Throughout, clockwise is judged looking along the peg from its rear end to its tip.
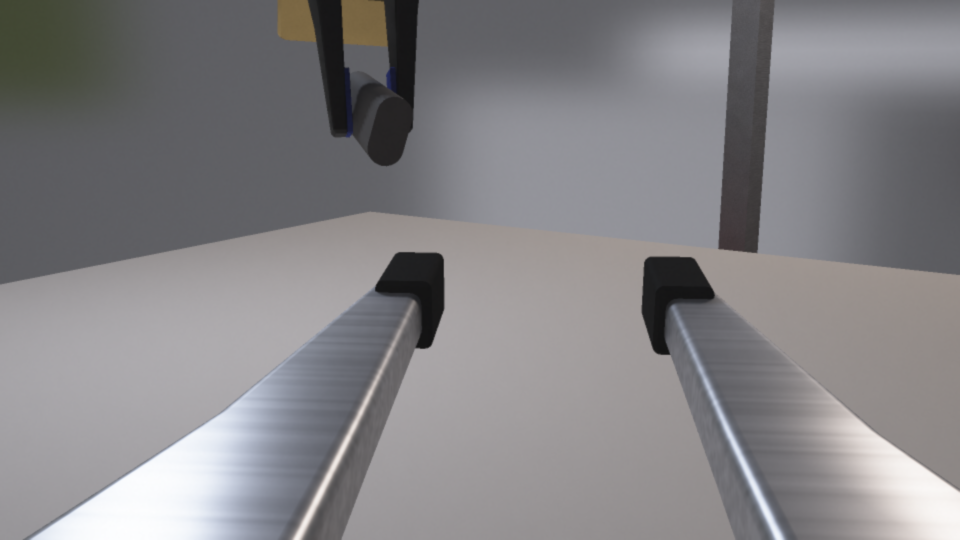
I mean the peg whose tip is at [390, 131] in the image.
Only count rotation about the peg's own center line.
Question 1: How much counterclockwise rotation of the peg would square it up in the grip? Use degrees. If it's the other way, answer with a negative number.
-16
